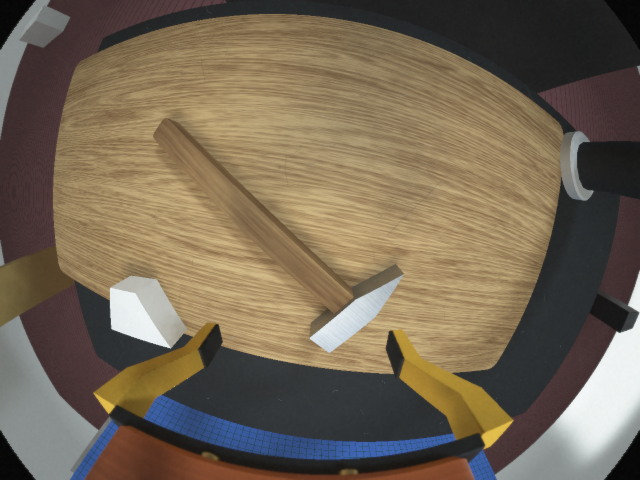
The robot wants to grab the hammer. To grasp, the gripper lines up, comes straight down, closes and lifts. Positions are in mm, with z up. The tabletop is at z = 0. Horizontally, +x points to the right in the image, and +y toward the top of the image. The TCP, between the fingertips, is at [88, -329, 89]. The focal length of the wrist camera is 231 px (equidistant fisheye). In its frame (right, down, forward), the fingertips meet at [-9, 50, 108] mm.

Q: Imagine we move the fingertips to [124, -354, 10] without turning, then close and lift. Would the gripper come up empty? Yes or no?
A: No
